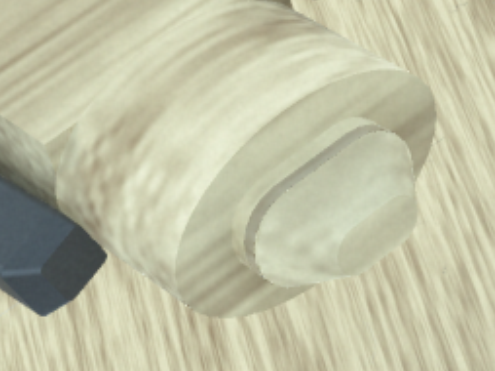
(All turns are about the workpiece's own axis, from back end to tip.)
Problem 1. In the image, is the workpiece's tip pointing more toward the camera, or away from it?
toward
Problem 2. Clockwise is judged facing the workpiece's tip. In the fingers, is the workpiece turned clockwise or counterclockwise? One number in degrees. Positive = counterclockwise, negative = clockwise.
-17.9
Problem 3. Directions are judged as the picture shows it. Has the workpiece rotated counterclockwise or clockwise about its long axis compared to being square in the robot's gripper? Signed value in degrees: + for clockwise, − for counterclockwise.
+17.9
